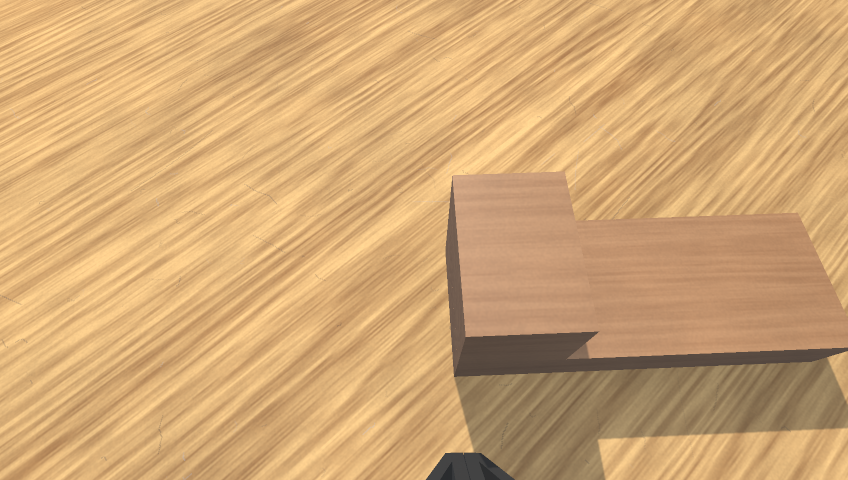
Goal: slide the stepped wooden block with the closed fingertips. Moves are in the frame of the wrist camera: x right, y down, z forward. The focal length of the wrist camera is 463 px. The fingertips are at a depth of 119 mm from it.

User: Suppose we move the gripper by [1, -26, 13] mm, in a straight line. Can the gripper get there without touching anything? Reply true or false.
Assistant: false

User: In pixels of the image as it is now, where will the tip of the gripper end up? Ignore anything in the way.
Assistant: [463, 353]

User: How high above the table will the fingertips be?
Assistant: 9 mm
